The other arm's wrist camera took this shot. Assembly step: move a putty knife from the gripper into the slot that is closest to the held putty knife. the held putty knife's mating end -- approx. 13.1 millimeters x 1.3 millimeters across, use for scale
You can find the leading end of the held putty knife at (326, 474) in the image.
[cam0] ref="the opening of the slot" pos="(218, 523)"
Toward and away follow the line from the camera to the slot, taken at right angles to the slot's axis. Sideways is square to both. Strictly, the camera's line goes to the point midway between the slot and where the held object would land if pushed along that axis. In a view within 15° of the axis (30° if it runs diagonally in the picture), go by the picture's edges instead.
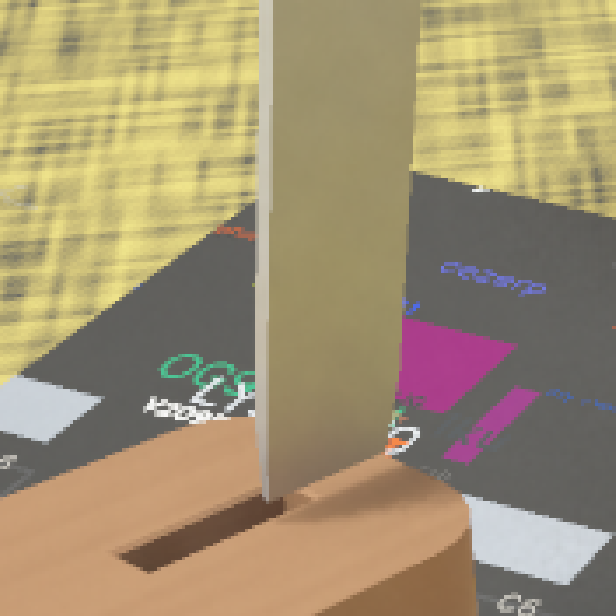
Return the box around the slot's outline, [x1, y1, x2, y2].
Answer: [115, 480, 315, 569]
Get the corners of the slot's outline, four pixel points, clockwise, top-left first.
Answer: (115, 551), (281, 480), (315, 496), (149, 569)
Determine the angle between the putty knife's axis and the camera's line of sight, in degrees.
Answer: 54°
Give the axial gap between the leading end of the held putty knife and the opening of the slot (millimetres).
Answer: 2.3 mm
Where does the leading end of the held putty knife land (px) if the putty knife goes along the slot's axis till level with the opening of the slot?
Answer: (329, 498)
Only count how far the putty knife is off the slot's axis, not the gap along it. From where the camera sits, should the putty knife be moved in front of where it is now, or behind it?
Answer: in front
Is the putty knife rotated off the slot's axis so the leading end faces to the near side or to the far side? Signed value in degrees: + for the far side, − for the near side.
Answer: 8
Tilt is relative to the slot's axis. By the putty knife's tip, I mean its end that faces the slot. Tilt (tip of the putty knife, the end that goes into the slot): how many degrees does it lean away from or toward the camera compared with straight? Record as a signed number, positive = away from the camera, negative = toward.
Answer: 8°
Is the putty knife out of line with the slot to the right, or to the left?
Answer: right
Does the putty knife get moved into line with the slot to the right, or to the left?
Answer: left
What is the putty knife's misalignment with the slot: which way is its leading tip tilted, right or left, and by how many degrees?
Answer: Left, 6 degrees
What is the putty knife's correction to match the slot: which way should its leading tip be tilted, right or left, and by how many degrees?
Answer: Right, 6 degrees
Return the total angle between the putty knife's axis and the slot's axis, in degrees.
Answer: 10°
